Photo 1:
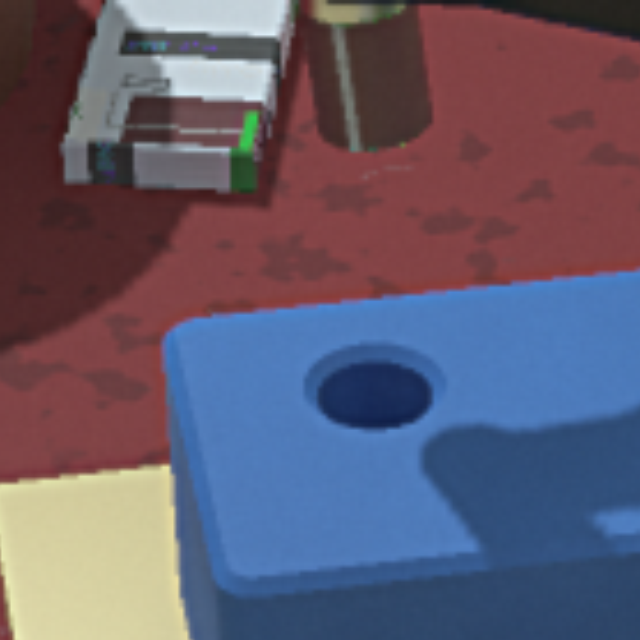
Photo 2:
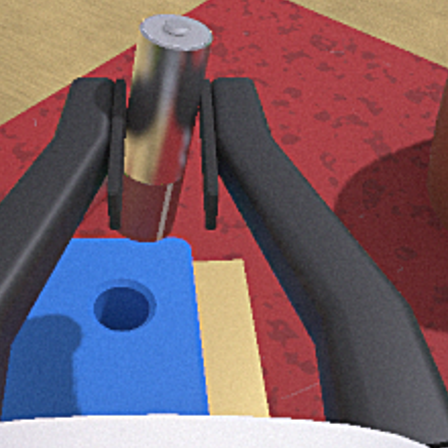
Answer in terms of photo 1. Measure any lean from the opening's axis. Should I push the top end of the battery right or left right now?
Right
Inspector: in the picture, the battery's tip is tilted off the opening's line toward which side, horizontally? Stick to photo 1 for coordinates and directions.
Right
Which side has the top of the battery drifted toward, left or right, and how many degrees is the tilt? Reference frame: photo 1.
Left, 6°
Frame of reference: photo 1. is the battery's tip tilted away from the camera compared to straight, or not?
no
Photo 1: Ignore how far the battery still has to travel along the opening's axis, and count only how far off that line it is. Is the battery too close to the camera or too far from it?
Too far
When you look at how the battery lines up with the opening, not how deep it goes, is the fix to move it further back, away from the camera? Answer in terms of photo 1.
No
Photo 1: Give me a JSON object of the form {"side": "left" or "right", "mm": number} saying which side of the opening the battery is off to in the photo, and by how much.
{"side": "right", "mm": 1.0}
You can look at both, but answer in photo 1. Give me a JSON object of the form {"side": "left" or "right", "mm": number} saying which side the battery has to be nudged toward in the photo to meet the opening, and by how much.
{"side": "left", "mm": 1.0}
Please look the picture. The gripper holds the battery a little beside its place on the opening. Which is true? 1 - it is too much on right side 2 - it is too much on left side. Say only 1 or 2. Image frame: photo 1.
1
